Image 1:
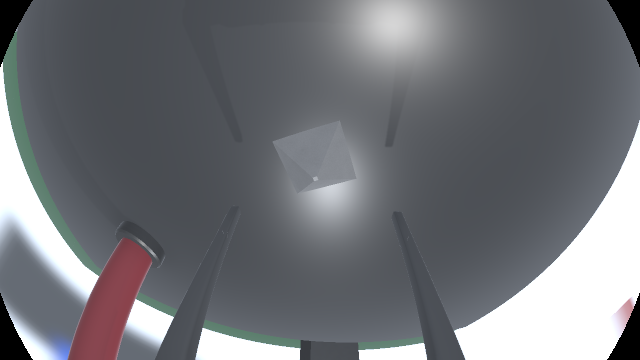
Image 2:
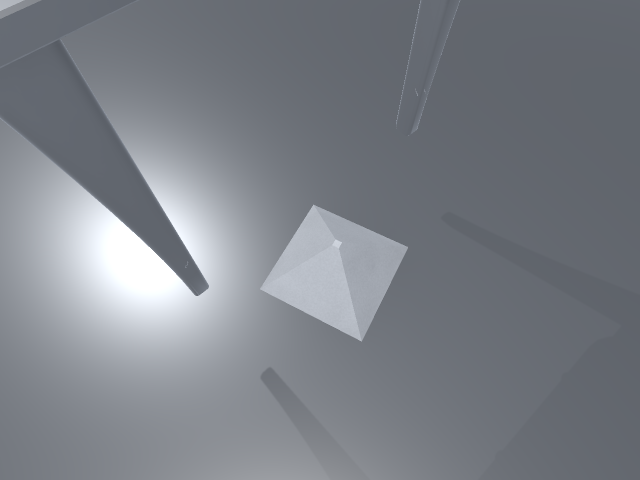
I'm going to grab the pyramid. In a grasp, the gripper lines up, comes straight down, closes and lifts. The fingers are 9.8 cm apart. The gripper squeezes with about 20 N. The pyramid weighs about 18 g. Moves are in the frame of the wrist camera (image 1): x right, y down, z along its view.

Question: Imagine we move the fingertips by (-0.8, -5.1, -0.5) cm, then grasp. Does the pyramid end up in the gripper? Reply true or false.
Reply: false

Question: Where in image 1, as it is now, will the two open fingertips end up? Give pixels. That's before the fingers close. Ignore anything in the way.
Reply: (227, 130) and (383, 134)
